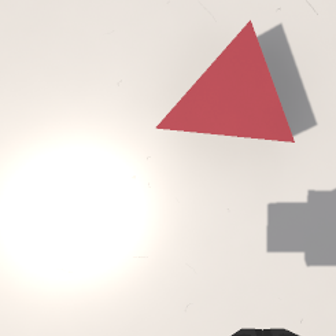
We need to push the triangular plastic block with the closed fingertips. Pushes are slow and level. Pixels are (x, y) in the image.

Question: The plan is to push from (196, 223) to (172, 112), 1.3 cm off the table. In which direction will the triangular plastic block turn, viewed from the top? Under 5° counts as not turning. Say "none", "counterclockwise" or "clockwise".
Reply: clockwise
